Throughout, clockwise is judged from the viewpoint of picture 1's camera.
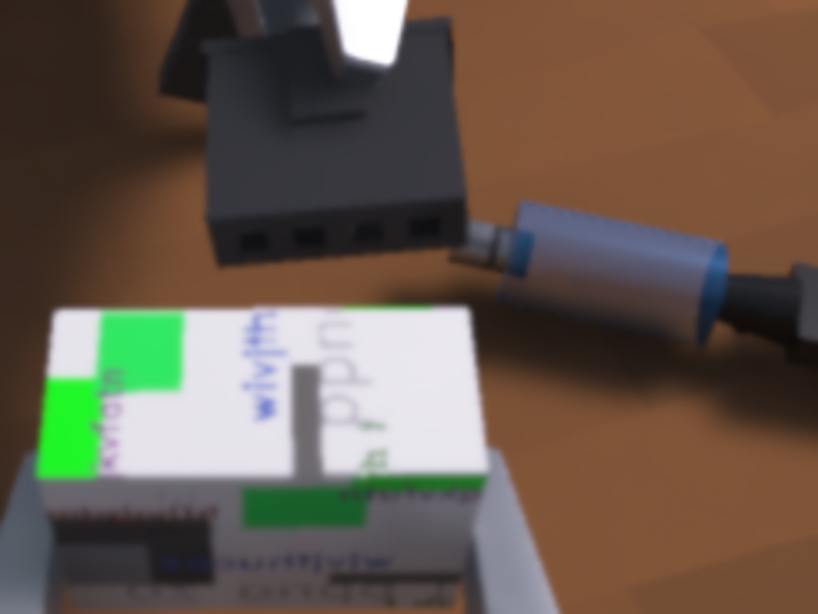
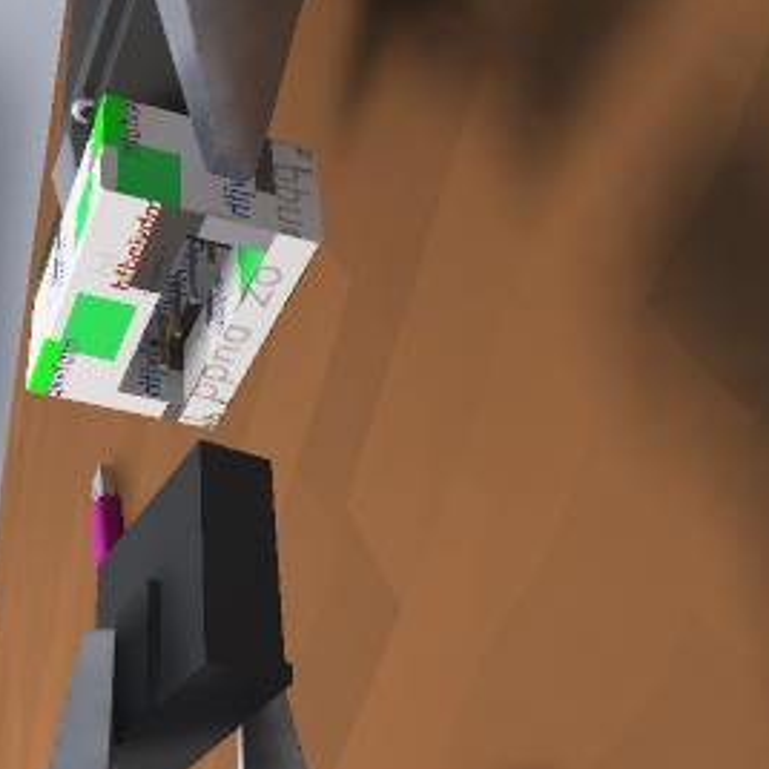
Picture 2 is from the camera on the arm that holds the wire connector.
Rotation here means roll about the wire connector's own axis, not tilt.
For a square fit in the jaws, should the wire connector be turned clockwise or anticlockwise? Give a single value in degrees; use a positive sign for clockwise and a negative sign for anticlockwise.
26

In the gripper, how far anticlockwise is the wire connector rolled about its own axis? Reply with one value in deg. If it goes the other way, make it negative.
26
